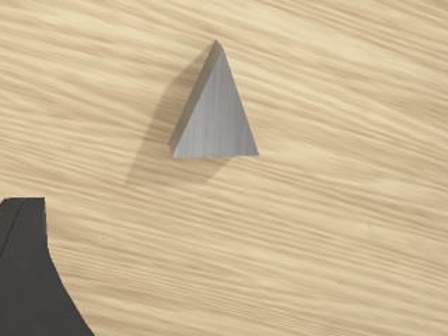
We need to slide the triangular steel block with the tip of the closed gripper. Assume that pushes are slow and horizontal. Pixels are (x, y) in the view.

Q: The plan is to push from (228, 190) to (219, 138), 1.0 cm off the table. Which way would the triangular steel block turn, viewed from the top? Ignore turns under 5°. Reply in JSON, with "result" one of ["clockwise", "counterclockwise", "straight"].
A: {"result": "straight"}

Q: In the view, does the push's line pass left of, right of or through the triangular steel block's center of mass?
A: Through it

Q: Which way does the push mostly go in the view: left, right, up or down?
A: up
